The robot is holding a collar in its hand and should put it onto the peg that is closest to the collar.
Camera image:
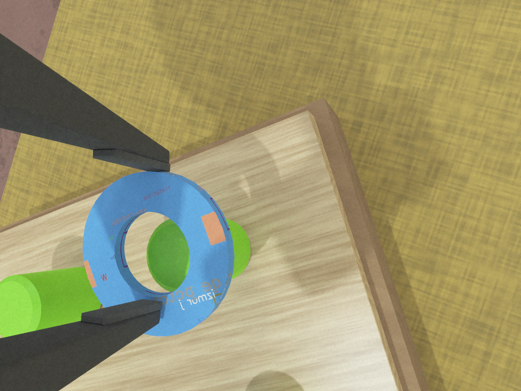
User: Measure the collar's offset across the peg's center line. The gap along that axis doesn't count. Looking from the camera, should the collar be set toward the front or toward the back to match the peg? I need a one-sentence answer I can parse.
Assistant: It should be set toward the front.
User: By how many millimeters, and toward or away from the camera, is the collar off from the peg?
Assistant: 1 mm away from the camera.
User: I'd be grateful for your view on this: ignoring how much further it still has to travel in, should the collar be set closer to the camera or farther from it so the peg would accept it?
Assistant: closer
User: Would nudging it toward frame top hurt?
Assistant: Yes
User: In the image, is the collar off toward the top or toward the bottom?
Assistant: Top
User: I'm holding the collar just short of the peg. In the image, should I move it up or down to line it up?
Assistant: down
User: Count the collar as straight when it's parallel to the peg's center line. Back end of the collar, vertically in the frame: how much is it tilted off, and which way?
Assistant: 8°, down
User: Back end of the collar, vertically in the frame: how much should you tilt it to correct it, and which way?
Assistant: 8°, up
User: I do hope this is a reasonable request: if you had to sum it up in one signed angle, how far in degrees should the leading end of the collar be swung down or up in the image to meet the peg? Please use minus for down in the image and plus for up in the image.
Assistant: -8°
